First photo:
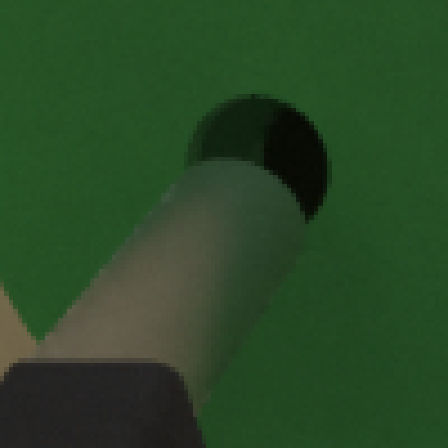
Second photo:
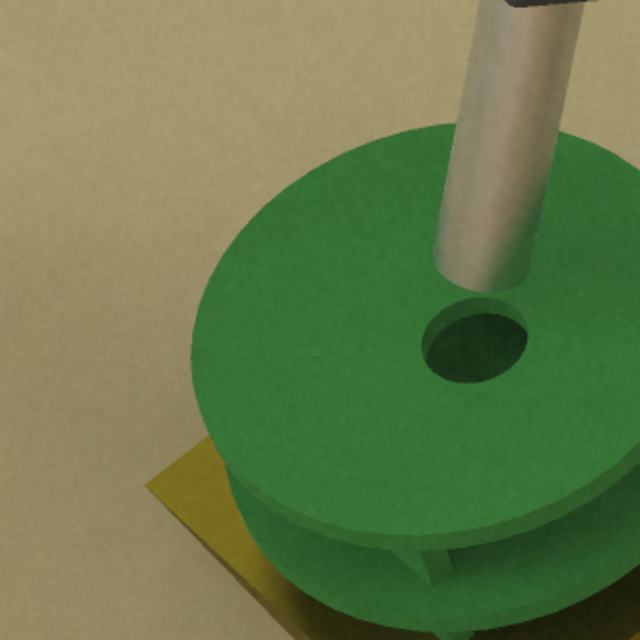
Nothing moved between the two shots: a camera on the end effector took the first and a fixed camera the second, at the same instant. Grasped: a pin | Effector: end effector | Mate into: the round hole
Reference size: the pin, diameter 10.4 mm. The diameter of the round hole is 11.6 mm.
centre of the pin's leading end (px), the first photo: [237, 221]
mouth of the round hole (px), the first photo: [257, 168]
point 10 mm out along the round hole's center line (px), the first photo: [212, 172]
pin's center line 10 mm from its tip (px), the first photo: [193, 281]
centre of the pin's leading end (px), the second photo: [481, 260]
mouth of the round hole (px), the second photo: [474, 340]
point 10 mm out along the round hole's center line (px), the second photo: [457, 282]
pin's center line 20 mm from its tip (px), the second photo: [510, 110]
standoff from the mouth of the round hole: 9.2 mm
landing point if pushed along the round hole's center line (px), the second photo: [496, 313]
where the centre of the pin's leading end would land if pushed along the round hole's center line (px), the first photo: [278, 215]
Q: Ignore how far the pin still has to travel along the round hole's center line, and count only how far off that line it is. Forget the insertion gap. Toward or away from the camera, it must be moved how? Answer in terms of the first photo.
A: Away from the camera
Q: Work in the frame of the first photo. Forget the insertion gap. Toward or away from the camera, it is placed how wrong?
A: Too much toward the camera
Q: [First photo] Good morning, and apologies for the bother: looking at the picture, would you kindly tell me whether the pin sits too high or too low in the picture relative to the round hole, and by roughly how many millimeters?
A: Too low, by 3.9 mm
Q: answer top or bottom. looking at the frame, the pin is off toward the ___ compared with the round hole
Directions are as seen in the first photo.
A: bottom
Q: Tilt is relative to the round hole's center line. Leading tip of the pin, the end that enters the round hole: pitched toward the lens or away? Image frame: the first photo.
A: Toward the lens
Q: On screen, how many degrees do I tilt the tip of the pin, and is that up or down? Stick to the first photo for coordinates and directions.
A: 22°, down
